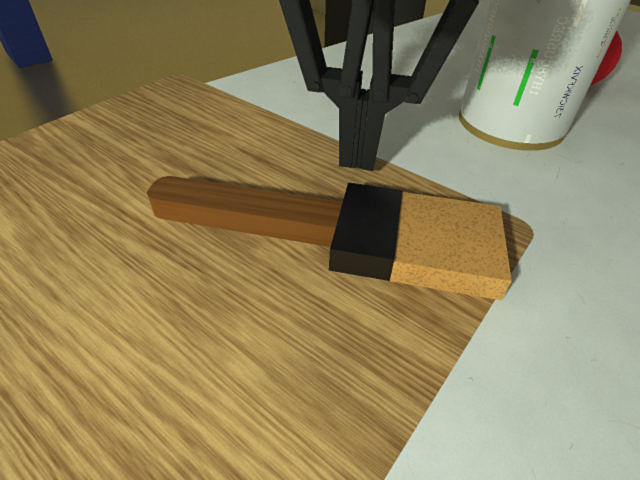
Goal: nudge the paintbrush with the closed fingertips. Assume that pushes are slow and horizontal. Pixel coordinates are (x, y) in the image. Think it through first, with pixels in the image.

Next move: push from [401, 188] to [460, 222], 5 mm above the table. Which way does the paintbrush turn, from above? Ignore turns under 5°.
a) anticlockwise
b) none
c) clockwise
Center of mass: [350, 225]
Looking along the push, its line passes 40 mm left of the center of mass.
Pushing on the left turns it clockwise.
Answer: c
